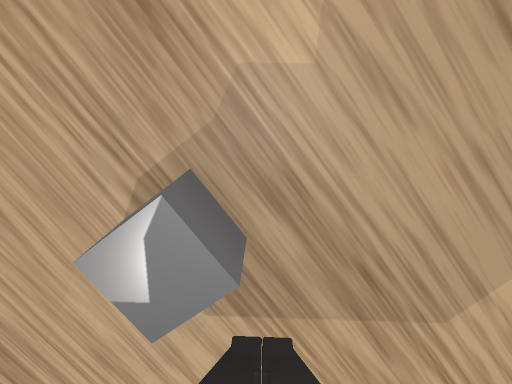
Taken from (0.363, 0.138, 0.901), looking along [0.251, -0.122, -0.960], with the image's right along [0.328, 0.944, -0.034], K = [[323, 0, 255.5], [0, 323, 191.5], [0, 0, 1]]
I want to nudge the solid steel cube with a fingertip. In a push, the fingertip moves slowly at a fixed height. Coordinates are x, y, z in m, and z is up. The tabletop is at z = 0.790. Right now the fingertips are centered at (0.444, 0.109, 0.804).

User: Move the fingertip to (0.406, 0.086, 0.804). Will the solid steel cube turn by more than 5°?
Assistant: Yes

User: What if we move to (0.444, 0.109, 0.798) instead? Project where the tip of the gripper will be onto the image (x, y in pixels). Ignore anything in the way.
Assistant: (262, 332)

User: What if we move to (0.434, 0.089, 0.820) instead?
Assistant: (190, 373)
